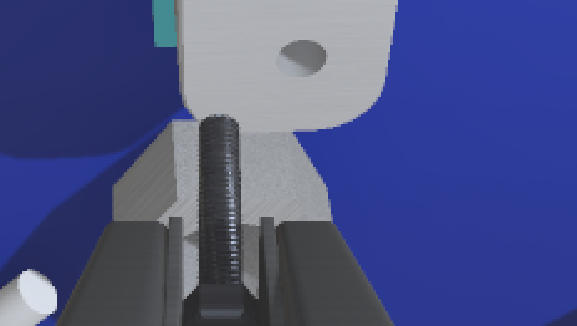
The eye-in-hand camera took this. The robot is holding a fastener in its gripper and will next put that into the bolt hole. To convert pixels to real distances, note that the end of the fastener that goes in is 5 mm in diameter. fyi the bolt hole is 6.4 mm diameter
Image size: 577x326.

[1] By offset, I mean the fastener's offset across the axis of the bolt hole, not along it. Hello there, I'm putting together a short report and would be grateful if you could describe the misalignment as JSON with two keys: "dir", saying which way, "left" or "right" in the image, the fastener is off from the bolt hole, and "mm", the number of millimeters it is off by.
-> {"dir": "left", "mm": 11.1}
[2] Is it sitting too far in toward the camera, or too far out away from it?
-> Too far in toward the camera
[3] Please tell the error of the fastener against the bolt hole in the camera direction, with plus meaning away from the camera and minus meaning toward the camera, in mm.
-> -2.3 mm
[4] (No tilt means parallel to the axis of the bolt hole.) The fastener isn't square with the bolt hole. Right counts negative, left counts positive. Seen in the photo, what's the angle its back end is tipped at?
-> 4°
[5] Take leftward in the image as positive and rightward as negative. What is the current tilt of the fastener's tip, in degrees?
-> -4°
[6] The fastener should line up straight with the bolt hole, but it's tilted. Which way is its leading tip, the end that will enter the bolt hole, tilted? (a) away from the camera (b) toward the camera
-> b
